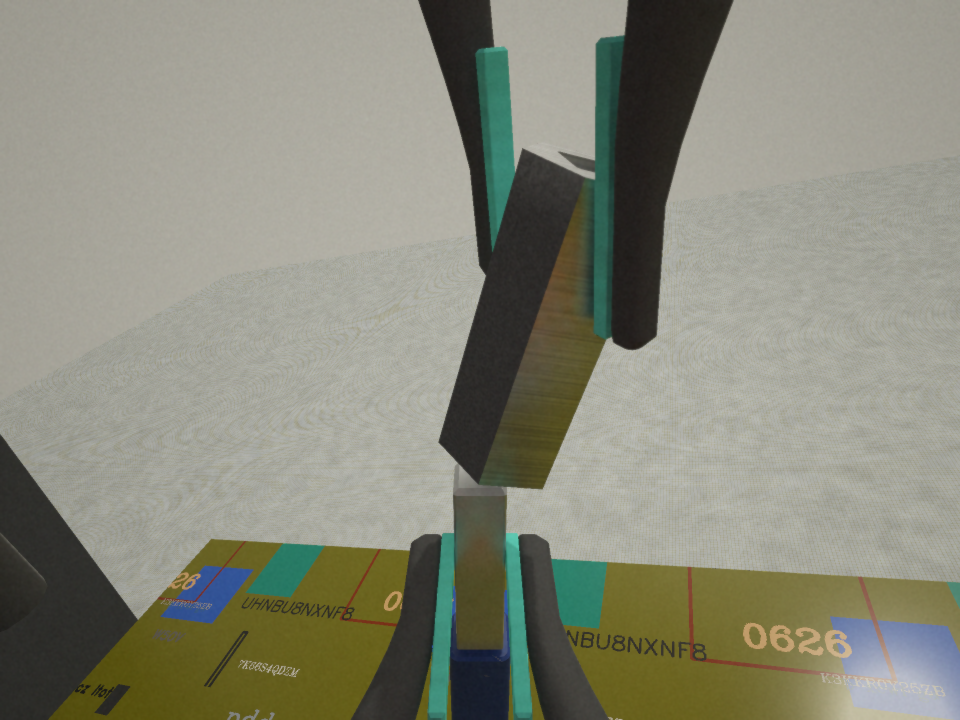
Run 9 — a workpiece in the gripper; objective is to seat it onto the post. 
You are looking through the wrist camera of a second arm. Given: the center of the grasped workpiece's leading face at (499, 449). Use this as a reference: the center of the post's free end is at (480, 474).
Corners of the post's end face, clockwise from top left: (458, 462), (501, 462), (502, 488), (457, 488)
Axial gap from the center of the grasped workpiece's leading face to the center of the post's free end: 5.4 mm
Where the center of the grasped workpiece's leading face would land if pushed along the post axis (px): (498, 474)
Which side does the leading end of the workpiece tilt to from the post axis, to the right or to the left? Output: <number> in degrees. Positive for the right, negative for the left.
-15
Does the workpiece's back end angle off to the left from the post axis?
No
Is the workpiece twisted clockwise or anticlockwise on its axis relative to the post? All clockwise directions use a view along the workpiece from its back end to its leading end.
Anticlockwise
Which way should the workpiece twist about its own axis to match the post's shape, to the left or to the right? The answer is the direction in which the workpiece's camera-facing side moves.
Left
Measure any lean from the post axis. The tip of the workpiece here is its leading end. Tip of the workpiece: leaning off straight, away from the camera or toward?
Away
